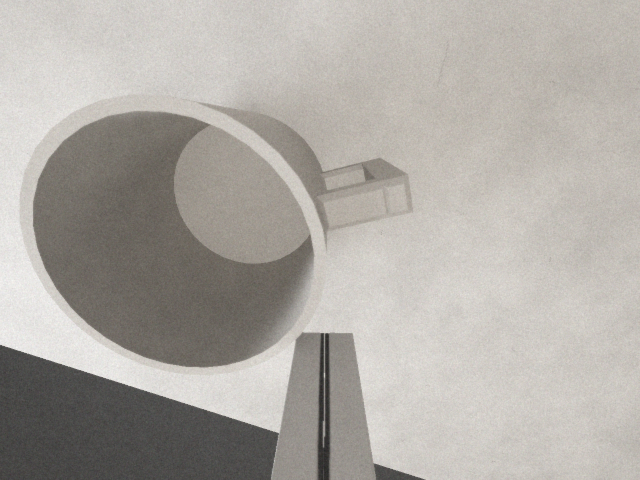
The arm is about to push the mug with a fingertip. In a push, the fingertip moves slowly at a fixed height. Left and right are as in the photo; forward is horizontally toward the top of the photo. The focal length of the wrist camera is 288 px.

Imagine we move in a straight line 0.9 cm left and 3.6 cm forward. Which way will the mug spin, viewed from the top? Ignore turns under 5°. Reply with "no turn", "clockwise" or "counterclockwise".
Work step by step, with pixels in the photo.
The push goes from [324, 351] to [297, 261].
In the photo, it goes mostly up.
The center of mass is at [242, 210]. Projected to the push's height, it's at [205, 247].
The push's line passes right of the center of mass.
Pushing up, right of the center of mass, turns it counterclockwise.
Answer: counterclockwise
